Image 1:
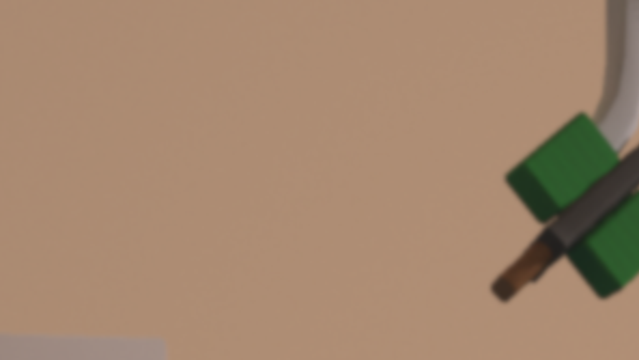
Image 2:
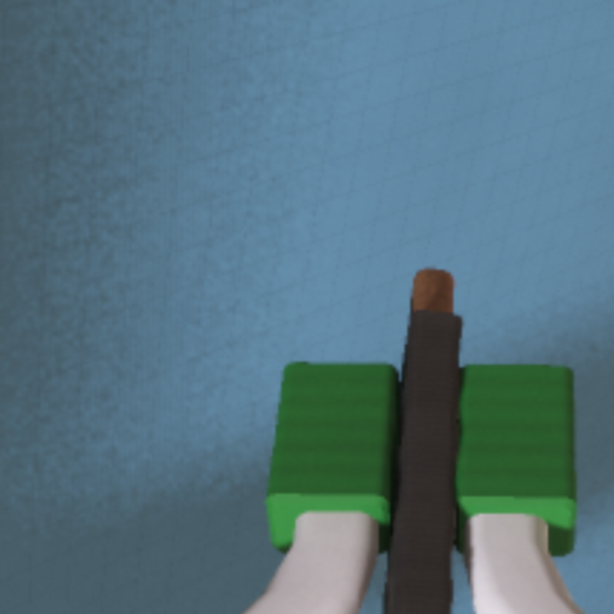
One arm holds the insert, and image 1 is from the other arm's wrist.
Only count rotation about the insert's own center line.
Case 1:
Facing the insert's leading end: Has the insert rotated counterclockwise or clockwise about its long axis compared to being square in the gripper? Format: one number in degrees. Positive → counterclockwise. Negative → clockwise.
8
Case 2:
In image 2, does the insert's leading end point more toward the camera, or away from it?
Away
